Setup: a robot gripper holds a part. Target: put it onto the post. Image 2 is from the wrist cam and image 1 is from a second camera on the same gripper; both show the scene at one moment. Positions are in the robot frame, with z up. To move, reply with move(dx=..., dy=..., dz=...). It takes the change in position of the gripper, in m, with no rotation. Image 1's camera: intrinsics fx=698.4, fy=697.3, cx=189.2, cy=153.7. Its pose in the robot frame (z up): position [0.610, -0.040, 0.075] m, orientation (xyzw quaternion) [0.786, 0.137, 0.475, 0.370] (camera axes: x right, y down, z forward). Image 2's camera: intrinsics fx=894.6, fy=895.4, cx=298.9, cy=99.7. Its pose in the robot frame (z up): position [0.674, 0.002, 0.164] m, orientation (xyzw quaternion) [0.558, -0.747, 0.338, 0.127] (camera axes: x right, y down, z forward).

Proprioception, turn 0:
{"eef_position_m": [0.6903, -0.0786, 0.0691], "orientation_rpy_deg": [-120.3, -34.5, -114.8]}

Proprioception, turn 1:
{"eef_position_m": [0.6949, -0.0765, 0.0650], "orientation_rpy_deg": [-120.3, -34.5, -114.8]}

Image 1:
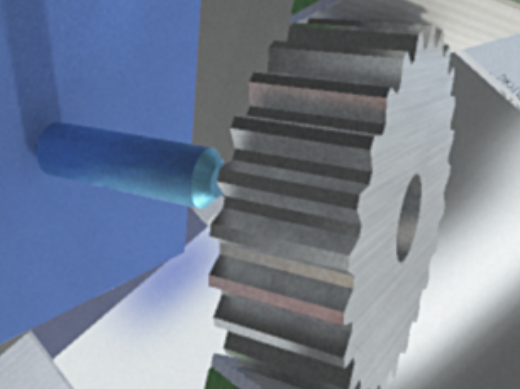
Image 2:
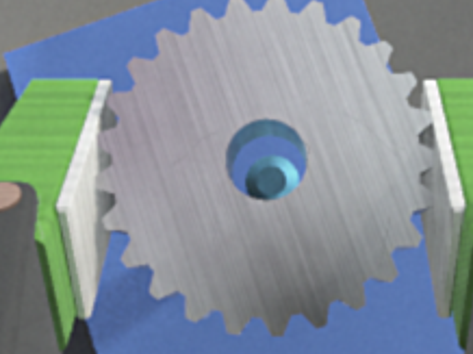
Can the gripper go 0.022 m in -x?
move(dx=-0.0220, dy=0.0000, dz=0.0000)

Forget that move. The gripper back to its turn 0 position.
move(dx=-0.0046, dy=-0.0021, dz=0.0041)

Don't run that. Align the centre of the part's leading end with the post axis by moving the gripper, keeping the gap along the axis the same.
move(dx=0.0000, dy=0.0000, dz=0.0000)

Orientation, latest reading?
[-120.3, -34.5, -114.8]
